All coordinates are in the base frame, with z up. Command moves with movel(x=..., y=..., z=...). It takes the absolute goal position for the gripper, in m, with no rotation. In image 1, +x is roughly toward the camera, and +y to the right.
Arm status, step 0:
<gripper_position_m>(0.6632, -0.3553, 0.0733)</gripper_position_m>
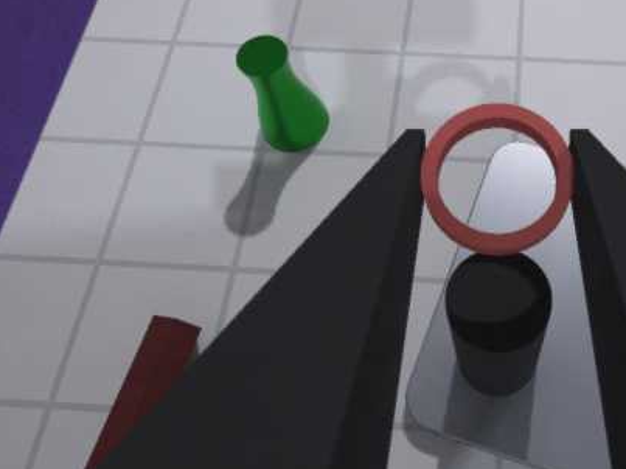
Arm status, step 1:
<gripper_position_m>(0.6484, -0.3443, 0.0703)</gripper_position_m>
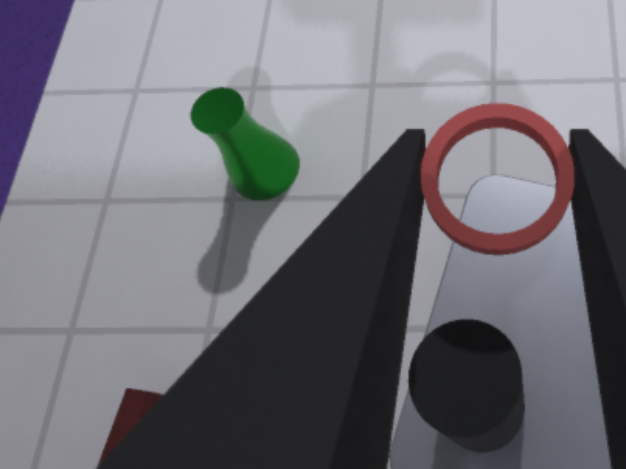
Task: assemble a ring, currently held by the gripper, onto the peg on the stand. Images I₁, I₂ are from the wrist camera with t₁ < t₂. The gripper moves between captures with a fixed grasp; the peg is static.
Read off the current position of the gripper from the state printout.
(0.6484, -0.3443, 0.0703)
